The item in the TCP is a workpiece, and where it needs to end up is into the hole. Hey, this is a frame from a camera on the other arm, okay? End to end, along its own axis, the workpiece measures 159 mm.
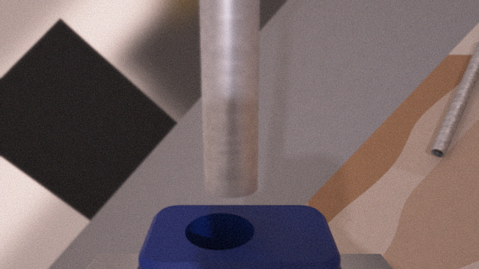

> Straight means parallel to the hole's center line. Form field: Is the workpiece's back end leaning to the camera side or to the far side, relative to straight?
The back end leans 4° to the far side.

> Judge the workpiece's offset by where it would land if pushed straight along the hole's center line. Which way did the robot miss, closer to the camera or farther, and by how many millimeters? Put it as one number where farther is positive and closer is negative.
+4 mm

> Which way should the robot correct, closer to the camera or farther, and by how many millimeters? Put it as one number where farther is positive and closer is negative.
-4 mm

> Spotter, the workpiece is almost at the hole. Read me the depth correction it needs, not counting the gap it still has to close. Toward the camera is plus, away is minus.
+4 mm

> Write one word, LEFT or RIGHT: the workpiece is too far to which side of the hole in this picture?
RIGHT

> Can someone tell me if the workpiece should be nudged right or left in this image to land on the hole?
It should be nudged left.

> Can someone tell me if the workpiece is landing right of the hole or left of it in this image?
It's landing right of it.
